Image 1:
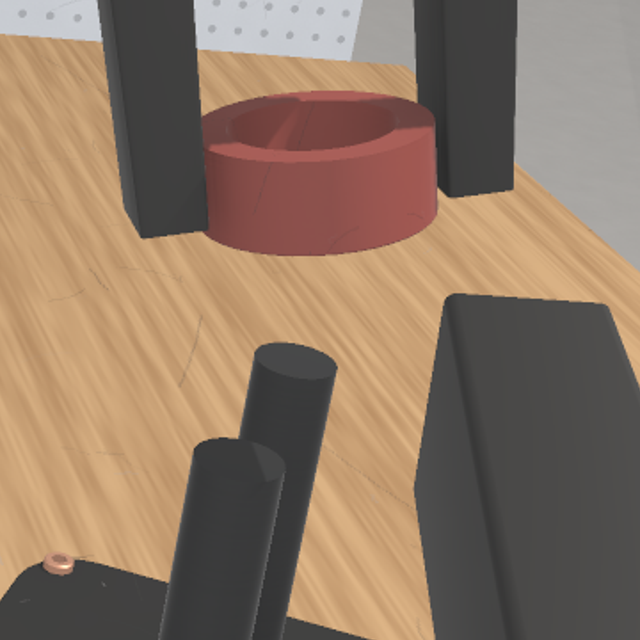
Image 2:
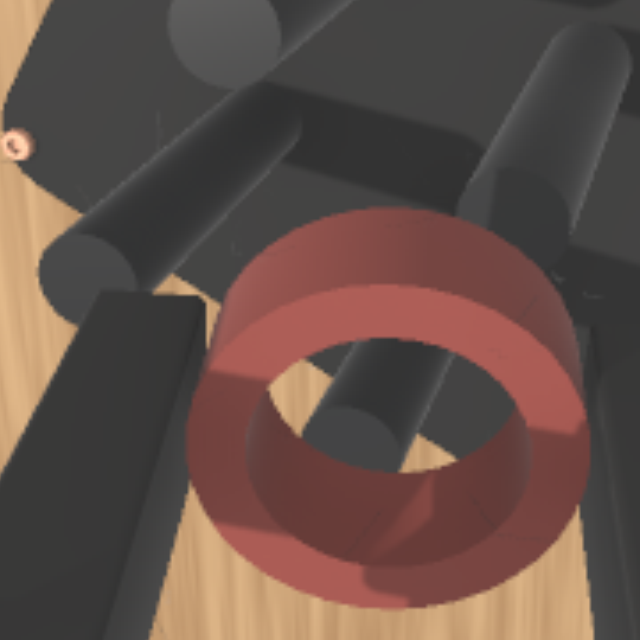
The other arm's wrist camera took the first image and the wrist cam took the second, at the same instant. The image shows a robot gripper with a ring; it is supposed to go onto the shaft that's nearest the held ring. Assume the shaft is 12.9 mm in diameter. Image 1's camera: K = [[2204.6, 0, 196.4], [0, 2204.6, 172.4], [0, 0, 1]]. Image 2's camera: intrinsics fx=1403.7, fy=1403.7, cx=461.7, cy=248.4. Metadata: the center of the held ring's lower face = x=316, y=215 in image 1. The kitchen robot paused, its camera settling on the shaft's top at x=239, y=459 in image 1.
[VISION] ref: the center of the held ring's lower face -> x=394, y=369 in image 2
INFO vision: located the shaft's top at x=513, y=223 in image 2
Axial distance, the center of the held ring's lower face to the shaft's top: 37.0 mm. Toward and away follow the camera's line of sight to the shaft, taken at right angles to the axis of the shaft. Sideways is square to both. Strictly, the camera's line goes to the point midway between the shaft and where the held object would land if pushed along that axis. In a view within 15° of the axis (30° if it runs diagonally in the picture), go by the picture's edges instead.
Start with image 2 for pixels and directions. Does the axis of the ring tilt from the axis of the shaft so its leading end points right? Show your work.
Leading end at x=394, y=369
10 mm back along its center line: x=389, y=439
If it were straight, that would be at x=363, y=428
The difference has a component of 28.7 px right
At about 12.46 px/mm, that's 28.7 / 12.46 = 2.3 mm
Its rear end leans asin(2.3 / 10) = 13° that way, so its leading end points left
Final answer: No
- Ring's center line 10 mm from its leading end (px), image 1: x=313, y=143
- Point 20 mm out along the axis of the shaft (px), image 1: x=264, y=327
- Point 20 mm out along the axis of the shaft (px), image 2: x=476, y=301
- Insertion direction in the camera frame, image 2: [0.21, -0.40, 0.89]
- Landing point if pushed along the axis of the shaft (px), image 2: x=480, y=209
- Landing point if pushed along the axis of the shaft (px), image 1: x=267, y=464
